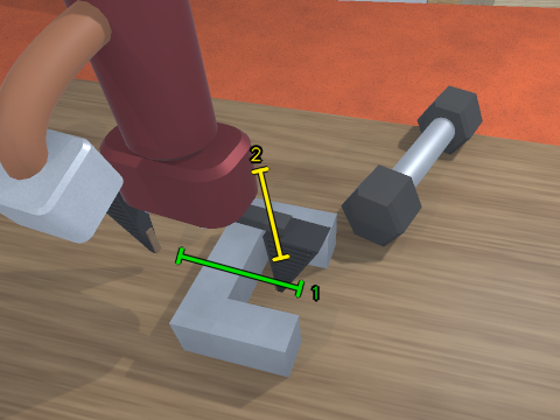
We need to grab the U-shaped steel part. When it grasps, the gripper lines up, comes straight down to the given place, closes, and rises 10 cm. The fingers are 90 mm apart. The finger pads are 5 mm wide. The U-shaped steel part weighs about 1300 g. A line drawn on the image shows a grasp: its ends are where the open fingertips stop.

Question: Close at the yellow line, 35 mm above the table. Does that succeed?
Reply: No
